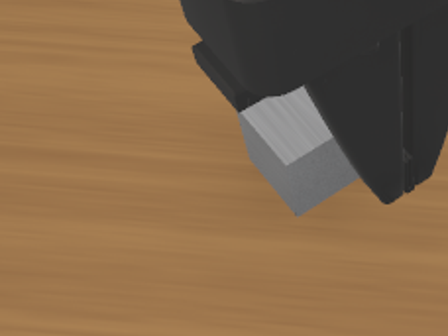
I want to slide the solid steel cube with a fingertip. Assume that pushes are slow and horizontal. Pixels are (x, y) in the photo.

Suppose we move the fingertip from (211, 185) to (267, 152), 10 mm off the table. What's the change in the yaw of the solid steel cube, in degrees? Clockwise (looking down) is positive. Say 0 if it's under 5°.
18
